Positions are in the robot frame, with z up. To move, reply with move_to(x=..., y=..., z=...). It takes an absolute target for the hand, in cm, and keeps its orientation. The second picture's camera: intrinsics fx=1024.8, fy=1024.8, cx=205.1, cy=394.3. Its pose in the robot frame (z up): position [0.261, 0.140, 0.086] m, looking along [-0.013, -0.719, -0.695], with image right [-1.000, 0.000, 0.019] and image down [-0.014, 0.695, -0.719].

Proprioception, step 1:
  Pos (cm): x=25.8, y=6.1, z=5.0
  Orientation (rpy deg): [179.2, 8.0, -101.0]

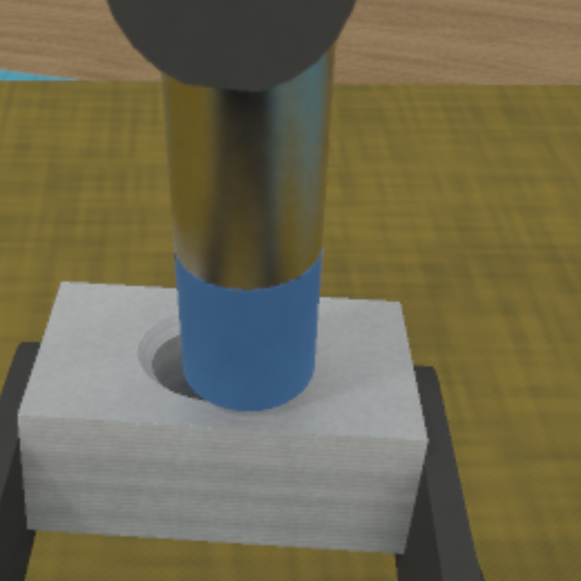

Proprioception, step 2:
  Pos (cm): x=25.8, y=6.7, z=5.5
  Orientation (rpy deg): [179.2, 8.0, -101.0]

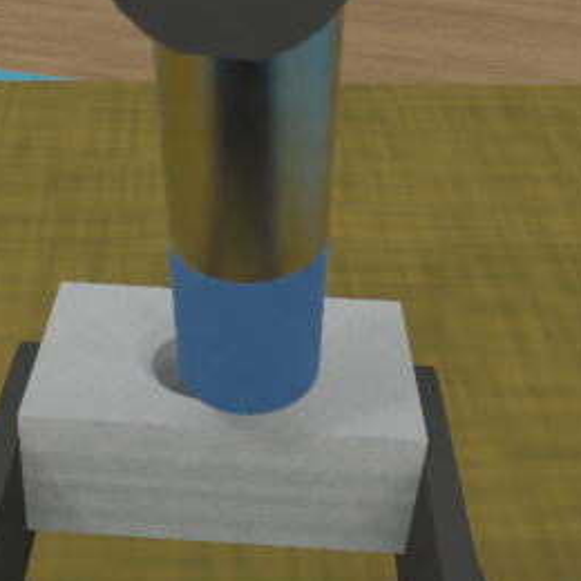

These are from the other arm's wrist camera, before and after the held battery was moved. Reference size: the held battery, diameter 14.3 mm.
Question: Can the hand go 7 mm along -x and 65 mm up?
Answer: move_to(x=25.1, y=6.7, z=12.0)
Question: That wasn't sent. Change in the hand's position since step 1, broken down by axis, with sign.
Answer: x=0.0, y=0.6, z=0.5
